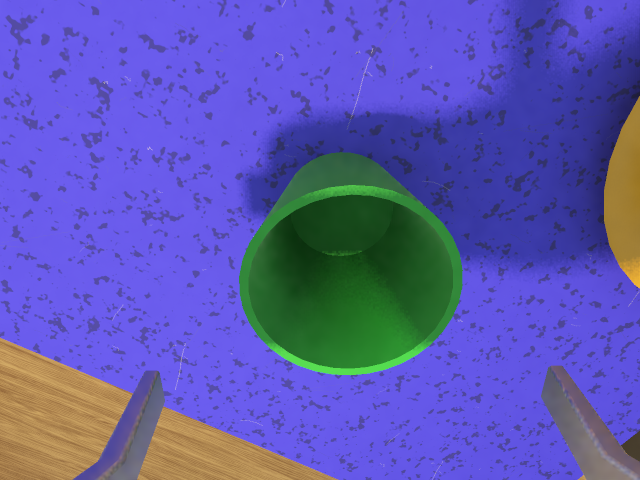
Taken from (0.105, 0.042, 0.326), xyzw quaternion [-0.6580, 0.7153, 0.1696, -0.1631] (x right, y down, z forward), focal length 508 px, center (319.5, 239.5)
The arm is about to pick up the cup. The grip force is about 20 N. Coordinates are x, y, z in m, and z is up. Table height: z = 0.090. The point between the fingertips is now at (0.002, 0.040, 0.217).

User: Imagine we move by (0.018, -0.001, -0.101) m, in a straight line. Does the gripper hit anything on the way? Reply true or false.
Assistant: false
